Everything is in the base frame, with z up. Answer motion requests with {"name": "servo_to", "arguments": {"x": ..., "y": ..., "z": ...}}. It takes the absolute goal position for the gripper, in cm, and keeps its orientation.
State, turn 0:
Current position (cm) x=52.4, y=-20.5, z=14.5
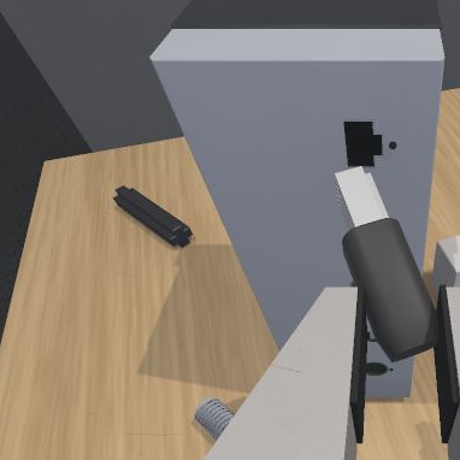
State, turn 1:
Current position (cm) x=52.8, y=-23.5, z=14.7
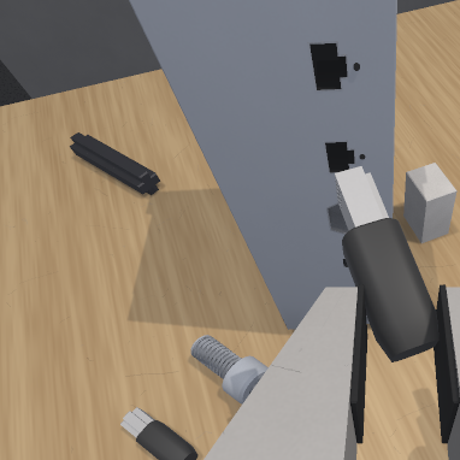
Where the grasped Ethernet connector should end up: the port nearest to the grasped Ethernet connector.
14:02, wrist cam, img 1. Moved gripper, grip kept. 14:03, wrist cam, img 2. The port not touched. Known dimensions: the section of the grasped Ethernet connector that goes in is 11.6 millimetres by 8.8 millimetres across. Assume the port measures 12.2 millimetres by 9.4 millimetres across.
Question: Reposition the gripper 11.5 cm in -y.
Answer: {"name": "servo_to", "arguments": {"x": 52.8, "y": -35.0, "z": 14.7}}
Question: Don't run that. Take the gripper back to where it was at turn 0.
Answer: {"name": "servo_to", "arguments": {"x": 52.4, "y": -20.5, "z": 14.5}}
